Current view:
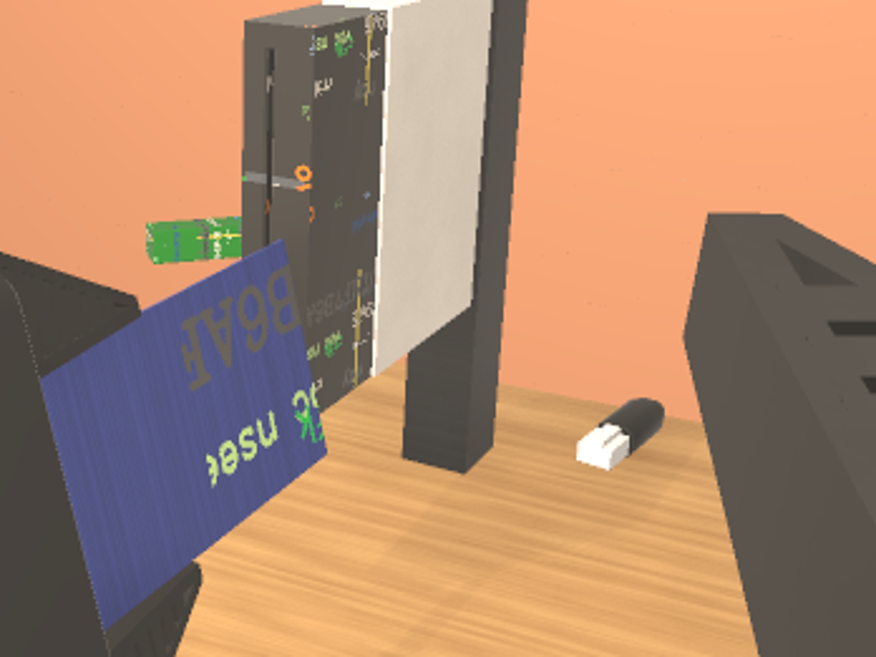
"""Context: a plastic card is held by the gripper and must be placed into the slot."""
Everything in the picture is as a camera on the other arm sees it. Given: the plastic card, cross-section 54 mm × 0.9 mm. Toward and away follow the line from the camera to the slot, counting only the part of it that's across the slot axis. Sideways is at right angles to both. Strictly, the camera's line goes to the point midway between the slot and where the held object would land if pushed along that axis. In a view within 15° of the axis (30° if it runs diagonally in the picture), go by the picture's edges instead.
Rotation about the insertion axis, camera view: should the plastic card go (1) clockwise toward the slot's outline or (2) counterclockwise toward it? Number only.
1
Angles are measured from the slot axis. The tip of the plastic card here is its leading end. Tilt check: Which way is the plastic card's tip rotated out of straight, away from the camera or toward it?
The tip is rotated 2.9° toward the camera.
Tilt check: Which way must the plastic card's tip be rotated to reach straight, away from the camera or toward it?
The tip must be rotated 2.9° away from the camera.
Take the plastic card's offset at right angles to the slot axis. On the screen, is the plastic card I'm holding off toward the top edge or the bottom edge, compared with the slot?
bottom
